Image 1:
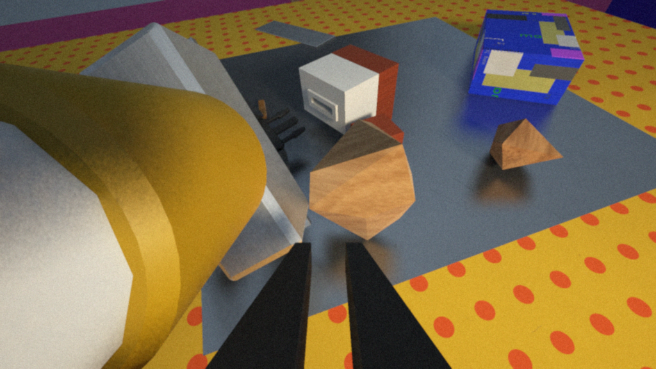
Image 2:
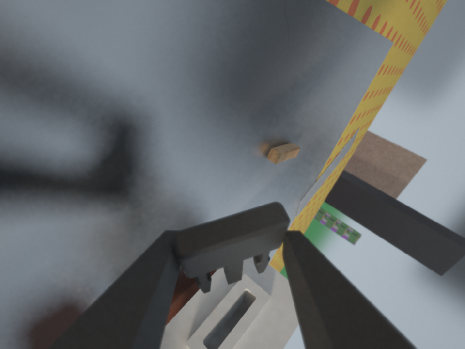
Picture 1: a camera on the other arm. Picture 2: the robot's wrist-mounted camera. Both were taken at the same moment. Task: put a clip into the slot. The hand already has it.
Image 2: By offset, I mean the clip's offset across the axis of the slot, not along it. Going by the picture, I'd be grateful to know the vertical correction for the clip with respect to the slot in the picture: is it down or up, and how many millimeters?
Down, 10.5 mm
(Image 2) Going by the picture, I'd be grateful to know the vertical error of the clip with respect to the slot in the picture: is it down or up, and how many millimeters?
Up, 10.5 mm
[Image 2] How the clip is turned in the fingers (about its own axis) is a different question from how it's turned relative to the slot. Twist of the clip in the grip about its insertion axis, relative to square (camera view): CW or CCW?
CCW
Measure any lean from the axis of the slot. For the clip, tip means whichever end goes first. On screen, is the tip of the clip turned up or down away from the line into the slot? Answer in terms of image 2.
up
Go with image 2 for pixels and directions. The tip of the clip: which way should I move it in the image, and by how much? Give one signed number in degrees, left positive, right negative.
2°
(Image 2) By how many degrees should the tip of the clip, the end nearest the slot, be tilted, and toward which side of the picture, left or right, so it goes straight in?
2° to the left
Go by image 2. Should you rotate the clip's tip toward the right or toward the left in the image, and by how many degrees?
Toward the left, 2°
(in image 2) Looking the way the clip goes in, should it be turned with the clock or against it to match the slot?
Against it
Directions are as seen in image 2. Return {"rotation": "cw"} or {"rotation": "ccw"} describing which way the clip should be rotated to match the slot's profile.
{"rotation": "ccw"}
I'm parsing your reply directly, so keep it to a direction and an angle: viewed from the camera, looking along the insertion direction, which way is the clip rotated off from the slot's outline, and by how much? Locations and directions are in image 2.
clockwise 30°
